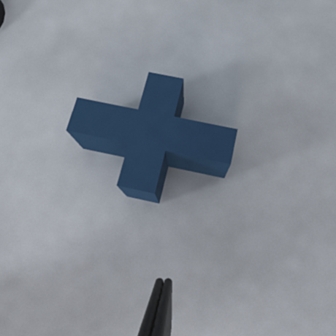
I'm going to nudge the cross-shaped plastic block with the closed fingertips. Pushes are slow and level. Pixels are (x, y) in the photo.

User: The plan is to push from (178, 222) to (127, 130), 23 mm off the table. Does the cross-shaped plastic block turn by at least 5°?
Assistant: Yes
